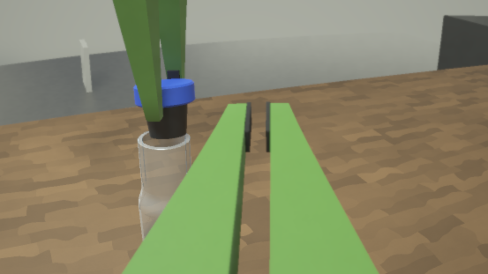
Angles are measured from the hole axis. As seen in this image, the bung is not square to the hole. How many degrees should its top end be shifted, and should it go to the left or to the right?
2 degrees, to the right
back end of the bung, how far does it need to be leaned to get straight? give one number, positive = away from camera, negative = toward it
-9°
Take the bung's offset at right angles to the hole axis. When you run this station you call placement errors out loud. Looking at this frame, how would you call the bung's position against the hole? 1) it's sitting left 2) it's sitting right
2
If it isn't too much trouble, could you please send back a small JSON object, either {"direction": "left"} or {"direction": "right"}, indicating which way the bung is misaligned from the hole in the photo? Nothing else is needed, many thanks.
{"direction": "right"}
